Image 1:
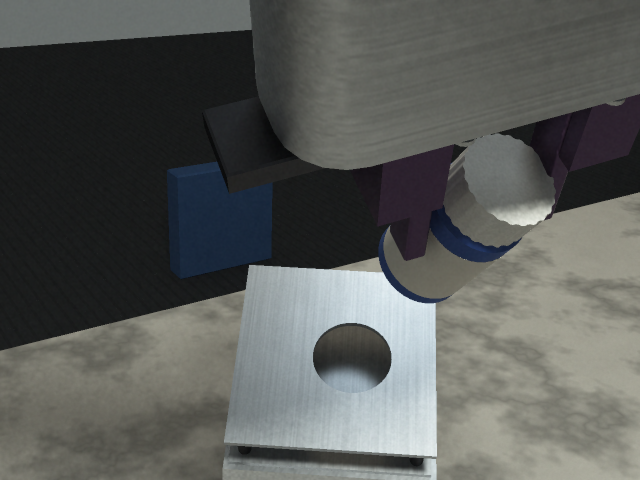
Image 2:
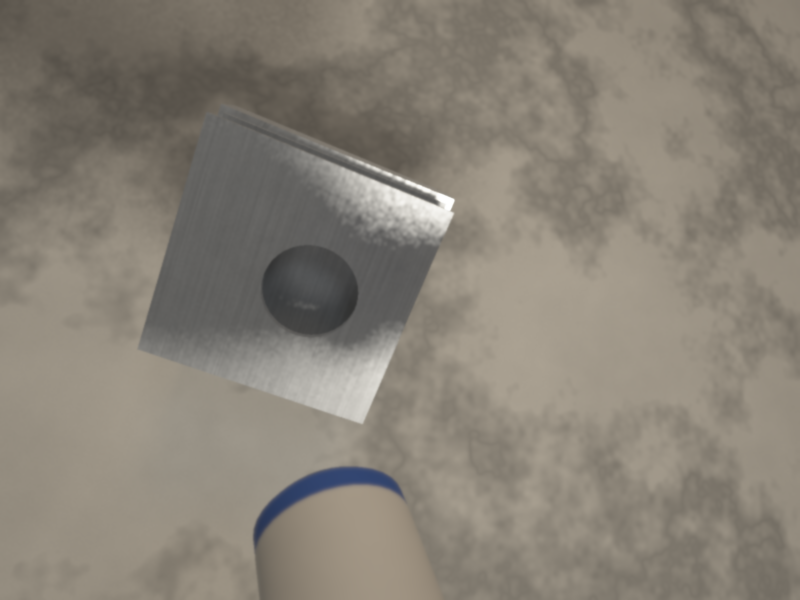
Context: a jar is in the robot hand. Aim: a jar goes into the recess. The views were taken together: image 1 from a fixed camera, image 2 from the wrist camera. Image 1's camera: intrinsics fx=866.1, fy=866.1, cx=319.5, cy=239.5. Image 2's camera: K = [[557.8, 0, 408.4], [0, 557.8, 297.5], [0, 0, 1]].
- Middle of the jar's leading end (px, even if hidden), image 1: (417, 263)
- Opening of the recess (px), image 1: (352, 356)
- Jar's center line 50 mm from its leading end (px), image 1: (507, 180)
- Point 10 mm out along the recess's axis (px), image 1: (353, 343)
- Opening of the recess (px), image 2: (309, 292)
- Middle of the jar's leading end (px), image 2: (328, 511)
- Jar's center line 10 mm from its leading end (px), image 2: (341, 561)
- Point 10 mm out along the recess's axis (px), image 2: (305, 302)
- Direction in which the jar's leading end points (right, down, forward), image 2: [-0.32, -0.52, 0.79]
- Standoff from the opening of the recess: 79.4 mm
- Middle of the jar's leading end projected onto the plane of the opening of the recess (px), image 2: (350, 342)
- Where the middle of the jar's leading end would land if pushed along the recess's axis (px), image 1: (397, 386)
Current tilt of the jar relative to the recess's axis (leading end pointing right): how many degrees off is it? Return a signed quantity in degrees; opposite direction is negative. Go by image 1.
-21
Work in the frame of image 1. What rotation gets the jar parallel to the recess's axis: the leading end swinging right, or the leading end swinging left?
Right
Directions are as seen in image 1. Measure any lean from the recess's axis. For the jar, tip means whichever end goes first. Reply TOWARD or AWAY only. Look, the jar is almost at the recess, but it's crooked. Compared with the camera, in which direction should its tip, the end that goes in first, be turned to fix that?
TOWARD
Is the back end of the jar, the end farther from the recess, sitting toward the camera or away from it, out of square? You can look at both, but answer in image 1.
Toward the camera
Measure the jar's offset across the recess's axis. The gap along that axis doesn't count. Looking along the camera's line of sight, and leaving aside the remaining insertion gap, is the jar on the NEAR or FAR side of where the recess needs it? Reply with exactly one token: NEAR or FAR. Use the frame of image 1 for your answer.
NEAR
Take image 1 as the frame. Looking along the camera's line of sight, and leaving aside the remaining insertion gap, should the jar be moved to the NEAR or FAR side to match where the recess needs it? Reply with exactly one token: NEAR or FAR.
FAR
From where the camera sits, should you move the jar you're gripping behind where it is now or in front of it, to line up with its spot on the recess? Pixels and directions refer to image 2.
In front
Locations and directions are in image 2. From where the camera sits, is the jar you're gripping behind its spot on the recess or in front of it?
Behind
